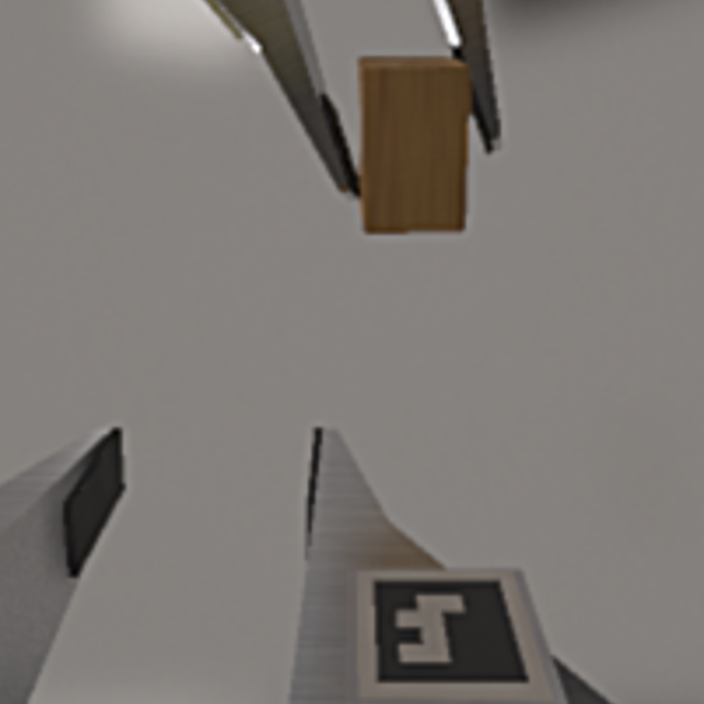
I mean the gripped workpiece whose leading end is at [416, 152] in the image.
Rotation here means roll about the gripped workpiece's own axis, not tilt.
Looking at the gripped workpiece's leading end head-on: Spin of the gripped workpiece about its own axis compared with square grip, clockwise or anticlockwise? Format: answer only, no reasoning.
Clockwise
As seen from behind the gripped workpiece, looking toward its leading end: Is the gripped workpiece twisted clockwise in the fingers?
No
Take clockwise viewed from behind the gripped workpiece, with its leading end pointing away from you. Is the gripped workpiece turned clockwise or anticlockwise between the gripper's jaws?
Anticlockwise
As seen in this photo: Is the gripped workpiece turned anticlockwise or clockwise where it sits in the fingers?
Clockwise
